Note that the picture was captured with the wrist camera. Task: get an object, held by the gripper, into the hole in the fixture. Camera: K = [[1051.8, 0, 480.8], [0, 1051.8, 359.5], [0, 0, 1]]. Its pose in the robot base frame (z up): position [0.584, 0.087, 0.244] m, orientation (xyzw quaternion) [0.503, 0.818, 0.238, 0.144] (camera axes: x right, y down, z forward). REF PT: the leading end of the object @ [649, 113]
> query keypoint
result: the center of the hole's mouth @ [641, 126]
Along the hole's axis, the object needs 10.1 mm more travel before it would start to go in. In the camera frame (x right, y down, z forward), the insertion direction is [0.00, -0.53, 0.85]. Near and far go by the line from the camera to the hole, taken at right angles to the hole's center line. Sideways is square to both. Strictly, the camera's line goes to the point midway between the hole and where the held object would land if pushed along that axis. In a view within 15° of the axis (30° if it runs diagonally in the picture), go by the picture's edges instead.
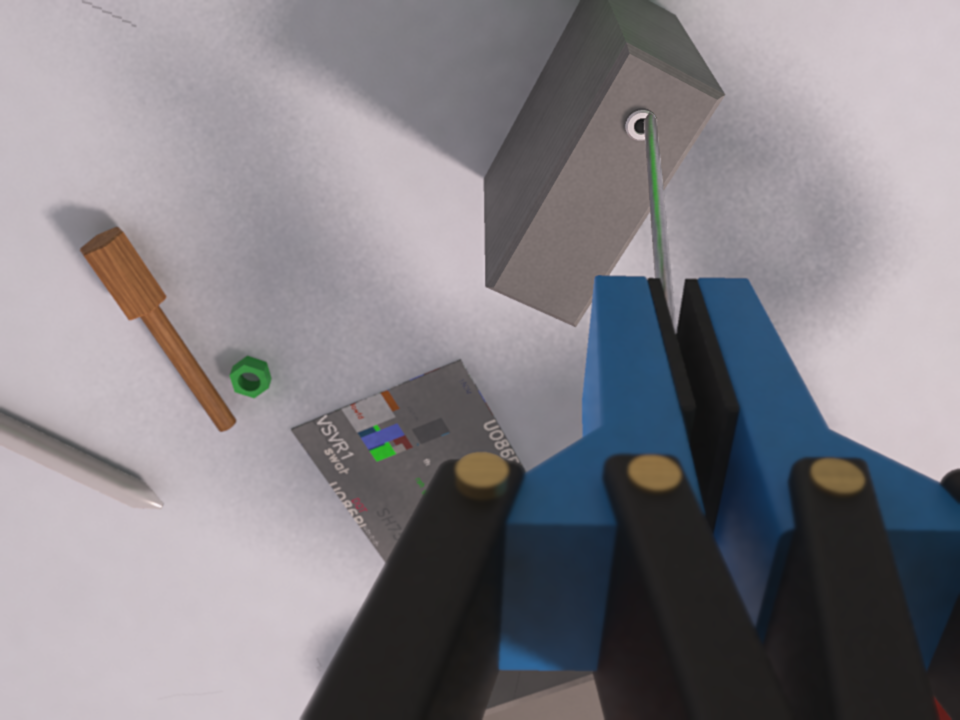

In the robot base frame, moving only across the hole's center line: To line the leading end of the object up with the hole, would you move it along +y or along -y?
+y
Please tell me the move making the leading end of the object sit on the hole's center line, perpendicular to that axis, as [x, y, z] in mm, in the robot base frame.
[5.1, 3.2, 0.0]
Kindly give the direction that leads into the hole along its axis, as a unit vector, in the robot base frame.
[0.00, 0.00, -1.00]
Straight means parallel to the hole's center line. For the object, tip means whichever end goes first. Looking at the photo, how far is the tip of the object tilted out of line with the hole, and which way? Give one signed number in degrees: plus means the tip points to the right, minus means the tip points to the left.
8°
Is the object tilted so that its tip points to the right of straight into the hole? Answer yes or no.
yes
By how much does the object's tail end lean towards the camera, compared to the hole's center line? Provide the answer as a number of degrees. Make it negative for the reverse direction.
-4
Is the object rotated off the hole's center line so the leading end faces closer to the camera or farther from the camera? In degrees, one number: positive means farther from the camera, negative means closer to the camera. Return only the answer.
-4
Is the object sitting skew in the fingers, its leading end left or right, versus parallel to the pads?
Right
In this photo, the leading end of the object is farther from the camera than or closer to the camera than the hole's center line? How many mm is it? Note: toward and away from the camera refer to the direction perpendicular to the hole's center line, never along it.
5.7 mm closer
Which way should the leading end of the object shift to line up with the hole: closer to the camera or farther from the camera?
Farther
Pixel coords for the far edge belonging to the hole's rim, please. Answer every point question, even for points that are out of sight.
[644, 133]
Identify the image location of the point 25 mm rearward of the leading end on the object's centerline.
[655, 185]
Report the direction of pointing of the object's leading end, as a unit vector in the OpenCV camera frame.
[0.09, -0.62, 0.78]
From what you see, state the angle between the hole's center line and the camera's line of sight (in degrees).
22
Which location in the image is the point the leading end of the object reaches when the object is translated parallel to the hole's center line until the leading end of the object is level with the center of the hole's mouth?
[641, 94]
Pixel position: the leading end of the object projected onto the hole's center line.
[649, 146]
